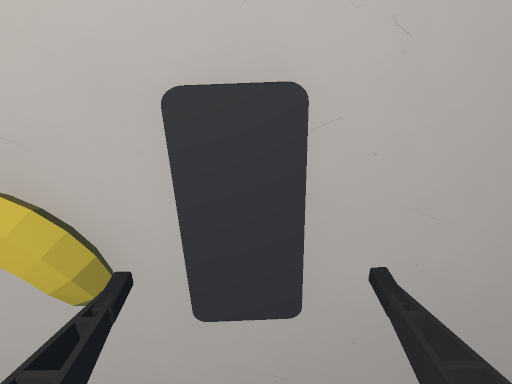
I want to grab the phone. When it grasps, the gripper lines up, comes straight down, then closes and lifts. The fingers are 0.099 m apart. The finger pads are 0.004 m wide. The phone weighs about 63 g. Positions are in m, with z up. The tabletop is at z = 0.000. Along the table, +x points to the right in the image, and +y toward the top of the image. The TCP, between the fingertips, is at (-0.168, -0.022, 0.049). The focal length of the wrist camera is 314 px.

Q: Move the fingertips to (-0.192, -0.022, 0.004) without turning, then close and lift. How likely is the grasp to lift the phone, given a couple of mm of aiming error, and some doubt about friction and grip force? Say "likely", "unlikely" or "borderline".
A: unlikely

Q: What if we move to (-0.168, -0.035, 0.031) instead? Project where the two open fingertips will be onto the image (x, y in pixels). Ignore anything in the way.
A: (148, 275) and (350, 271)

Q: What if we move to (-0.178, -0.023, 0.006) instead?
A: (140, 227) and (321, 225)

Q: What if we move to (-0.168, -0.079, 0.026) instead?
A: (162, 332) and (339, 328)

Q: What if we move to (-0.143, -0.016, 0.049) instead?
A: (190, 264) and (428, 260)

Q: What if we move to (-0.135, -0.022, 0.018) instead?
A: (218, 236) and (410, 233)
